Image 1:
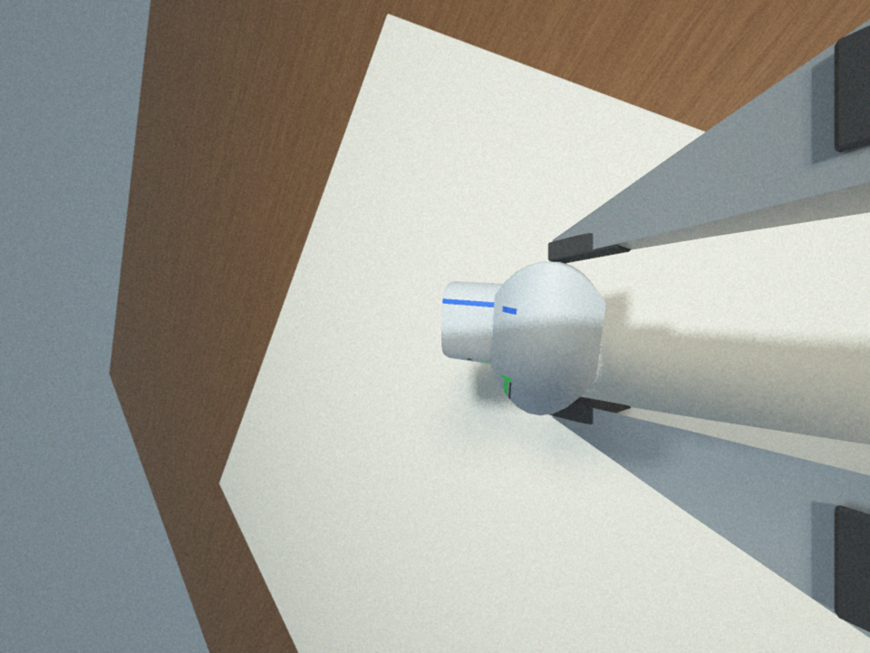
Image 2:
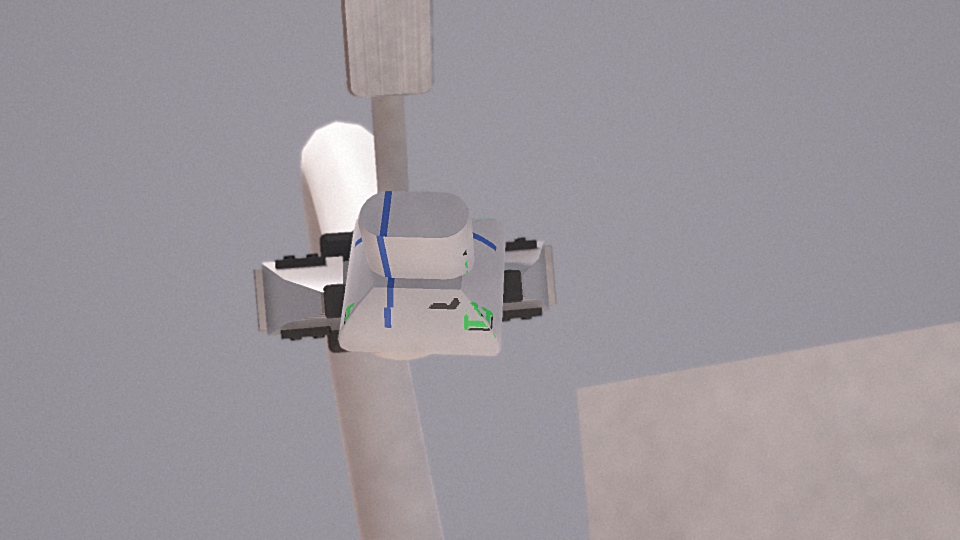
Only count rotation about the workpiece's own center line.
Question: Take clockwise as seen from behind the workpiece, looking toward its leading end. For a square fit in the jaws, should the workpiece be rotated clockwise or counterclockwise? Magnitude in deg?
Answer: clockwise, 11 deg
